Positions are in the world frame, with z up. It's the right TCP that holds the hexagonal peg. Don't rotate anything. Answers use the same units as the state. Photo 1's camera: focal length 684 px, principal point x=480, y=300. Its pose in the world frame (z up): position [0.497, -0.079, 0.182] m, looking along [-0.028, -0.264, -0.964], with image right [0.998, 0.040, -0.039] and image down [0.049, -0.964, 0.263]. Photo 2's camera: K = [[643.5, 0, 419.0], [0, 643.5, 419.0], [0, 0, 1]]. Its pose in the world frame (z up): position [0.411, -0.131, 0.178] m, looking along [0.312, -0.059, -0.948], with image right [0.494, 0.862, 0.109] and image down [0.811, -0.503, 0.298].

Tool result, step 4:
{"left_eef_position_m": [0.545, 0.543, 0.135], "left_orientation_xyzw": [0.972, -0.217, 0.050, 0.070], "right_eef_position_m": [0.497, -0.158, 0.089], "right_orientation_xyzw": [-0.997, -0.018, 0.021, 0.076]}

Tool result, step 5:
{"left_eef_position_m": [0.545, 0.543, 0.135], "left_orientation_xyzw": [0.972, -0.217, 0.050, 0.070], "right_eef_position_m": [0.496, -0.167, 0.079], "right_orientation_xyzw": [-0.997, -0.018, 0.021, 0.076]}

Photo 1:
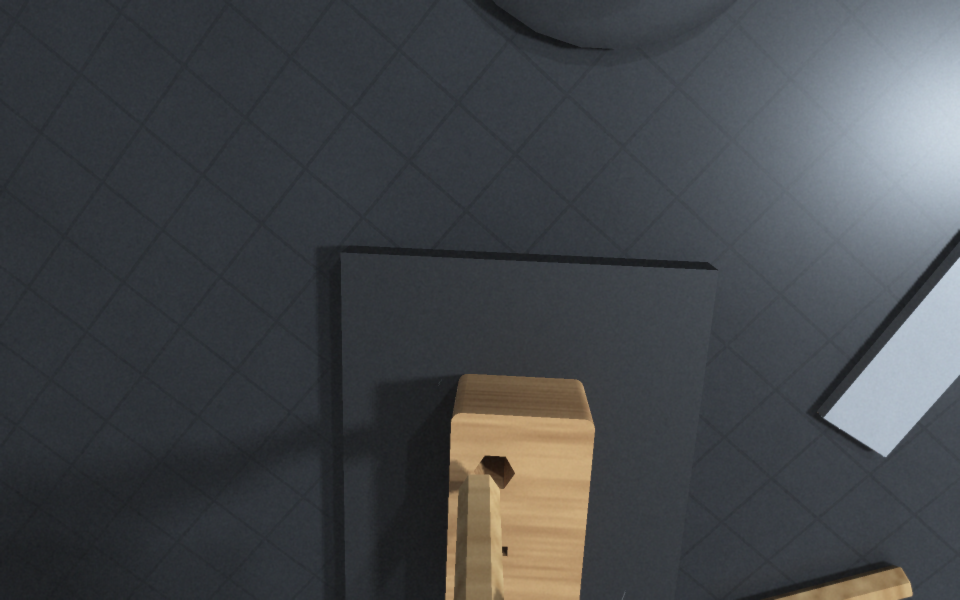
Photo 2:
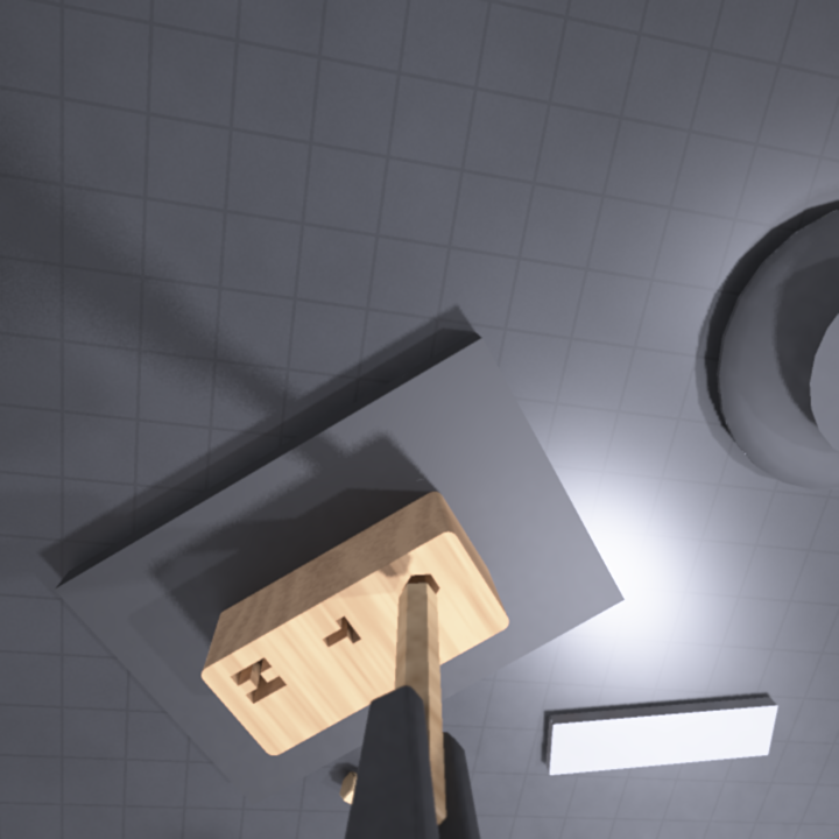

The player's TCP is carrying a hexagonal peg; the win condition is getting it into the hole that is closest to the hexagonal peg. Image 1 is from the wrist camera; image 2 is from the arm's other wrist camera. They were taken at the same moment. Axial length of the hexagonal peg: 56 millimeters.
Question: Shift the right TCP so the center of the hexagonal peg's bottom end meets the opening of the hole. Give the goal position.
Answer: [0.499, -0.167, 0.071]
